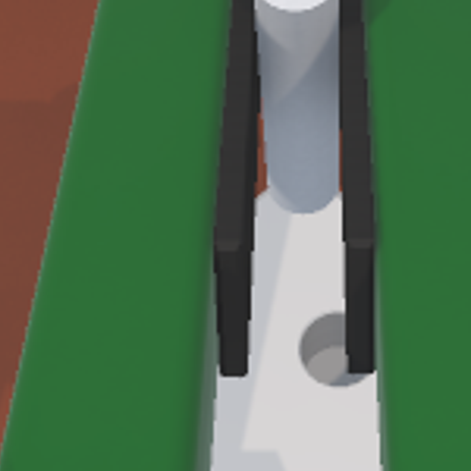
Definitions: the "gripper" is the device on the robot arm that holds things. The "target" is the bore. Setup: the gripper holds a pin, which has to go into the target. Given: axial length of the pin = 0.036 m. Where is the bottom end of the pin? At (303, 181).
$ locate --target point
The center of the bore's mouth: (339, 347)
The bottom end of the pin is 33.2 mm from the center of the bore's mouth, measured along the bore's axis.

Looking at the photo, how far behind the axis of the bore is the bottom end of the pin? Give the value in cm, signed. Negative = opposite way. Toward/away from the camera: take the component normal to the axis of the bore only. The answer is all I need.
+0.33

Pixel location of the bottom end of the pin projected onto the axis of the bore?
(339, 209)

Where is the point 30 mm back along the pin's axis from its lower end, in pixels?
(297, 14)

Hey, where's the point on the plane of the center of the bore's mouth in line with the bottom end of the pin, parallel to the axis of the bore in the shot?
(308, 322)

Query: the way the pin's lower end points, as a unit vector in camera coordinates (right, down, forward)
[0.00, 0.63, 0.77]

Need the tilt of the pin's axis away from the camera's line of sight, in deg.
29°

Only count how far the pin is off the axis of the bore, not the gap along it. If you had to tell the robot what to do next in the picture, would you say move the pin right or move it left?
I'd say move it right.

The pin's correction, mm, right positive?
3.6 mm

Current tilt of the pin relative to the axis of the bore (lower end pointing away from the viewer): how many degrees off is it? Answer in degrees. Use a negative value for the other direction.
0

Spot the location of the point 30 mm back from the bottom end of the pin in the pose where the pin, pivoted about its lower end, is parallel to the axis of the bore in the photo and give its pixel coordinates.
(297, 13)

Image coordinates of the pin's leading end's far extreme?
(303, 150)

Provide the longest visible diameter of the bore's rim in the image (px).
78 px

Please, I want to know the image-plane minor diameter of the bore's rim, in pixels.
74 px
